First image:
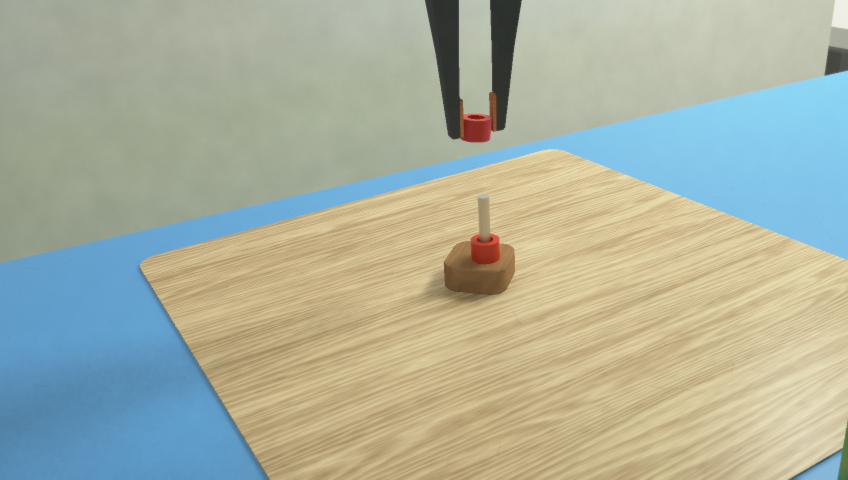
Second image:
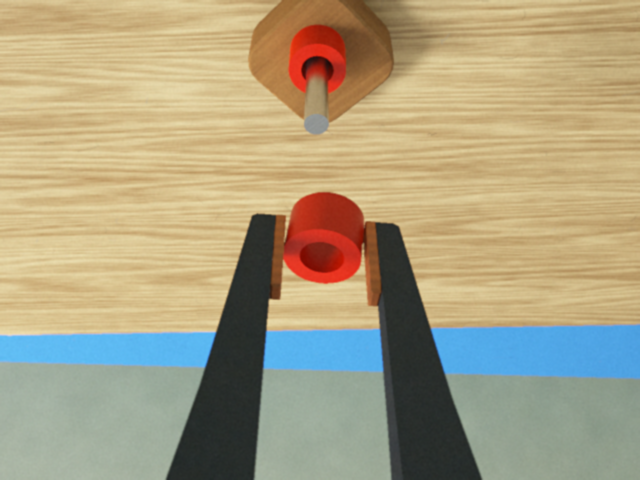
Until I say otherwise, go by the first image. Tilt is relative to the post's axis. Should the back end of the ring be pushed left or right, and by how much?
Left, 5.1°
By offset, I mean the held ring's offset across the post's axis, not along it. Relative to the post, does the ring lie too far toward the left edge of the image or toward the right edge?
It lies too far toward the left edge.
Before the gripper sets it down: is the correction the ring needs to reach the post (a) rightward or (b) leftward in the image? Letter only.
a
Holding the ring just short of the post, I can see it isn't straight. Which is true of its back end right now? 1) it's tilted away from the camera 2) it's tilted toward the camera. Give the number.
1
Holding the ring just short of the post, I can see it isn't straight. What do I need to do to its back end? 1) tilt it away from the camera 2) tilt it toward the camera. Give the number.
2
